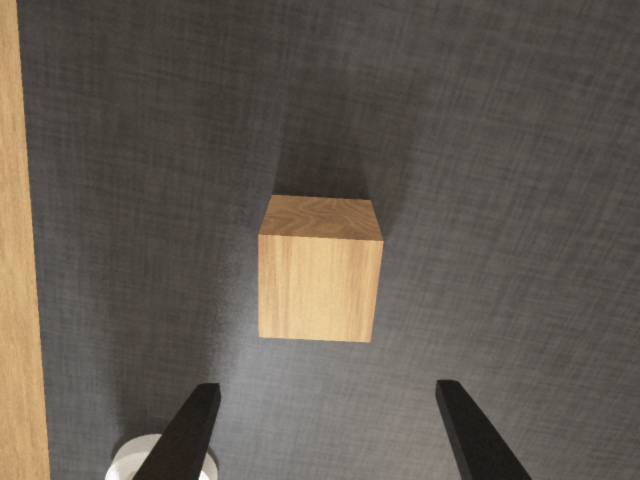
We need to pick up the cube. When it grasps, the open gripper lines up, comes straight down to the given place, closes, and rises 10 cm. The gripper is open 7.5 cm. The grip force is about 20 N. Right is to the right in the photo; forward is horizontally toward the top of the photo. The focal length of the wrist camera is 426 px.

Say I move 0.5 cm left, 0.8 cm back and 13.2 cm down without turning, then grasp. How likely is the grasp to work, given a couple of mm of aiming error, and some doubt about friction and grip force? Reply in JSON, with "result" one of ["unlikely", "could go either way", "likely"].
{"result": "likely"}

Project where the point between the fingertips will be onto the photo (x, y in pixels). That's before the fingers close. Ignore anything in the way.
(317, 246)

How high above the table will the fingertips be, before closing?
1.1 cm

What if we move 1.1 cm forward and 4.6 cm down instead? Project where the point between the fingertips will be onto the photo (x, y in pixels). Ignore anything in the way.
(326, 292)

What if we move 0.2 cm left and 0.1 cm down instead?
(321, 386)

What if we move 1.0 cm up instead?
(328, 410)

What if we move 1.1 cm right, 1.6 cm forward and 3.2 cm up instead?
(372, 431)

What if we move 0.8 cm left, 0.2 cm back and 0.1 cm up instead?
(305, 393)

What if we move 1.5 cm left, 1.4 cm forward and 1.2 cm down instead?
(284, 334)

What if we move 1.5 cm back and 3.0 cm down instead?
(326, 364)

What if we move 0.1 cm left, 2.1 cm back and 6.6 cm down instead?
(322, 324)
